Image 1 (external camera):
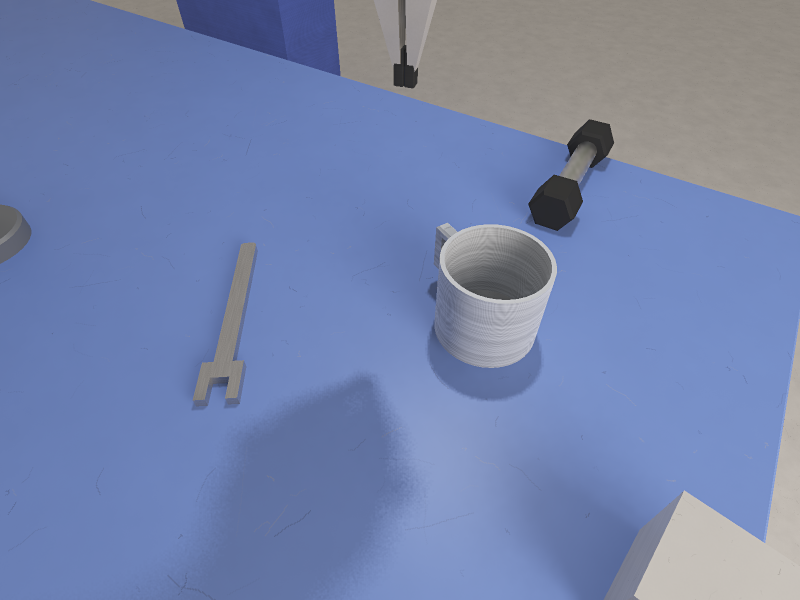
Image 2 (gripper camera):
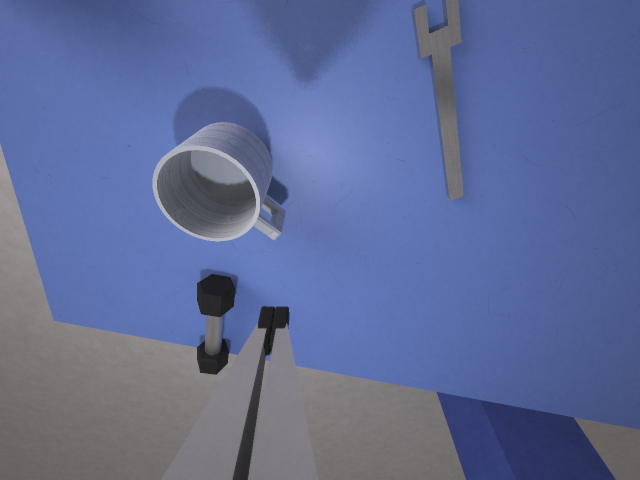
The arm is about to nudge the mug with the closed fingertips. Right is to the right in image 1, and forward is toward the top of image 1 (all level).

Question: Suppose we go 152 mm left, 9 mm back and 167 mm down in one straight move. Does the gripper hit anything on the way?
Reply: No
